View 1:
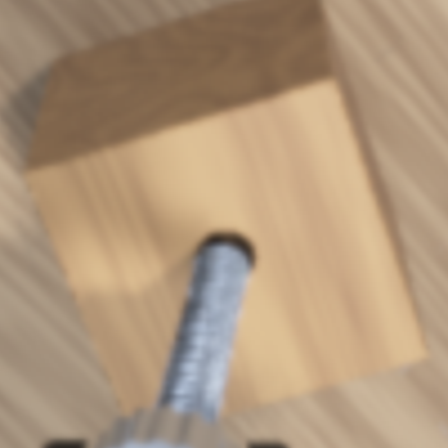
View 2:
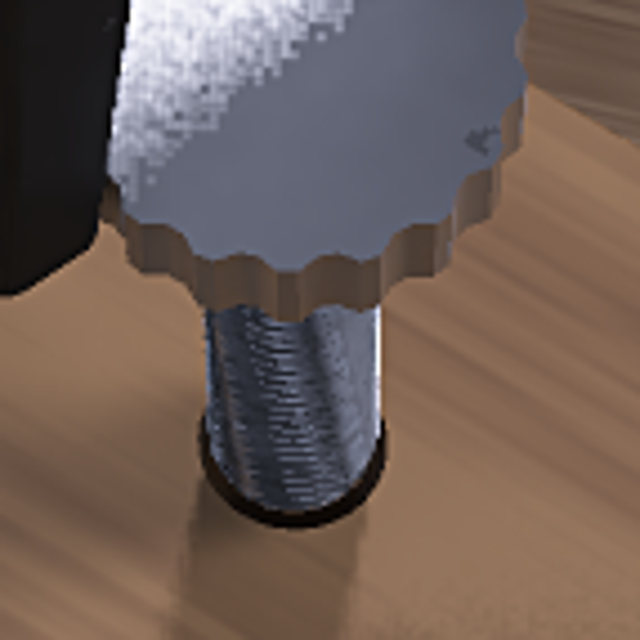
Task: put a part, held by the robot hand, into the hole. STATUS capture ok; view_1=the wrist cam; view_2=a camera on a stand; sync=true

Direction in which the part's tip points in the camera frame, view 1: [0.17, -0.37, 0.91]
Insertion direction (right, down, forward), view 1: [0.02, -0.31, 0.95]
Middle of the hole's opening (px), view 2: [292, 442]
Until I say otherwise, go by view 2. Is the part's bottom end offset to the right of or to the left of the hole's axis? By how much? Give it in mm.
0 mm
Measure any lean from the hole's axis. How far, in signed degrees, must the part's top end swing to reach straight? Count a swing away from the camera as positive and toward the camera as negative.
+9°
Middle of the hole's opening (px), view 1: [225, 257]
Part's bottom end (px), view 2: [293, 434]
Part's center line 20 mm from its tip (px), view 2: [292, 290]
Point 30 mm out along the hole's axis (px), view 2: [337, 130]
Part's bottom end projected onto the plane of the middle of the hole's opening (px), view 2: [290, 454]
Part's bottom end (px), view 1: [222, 267]
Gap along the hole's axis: 2 mm
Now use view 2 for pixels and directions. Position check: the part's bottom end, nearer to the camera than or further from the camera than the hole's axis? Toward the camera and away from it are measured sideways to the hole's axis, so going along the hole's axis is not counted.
Nearer
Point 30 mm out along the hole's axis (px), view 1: [227, 375]
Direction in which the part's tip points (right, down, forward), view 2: [-0.02, 0.46, 0.89]
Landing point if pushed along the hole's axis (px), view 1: [222, 260]
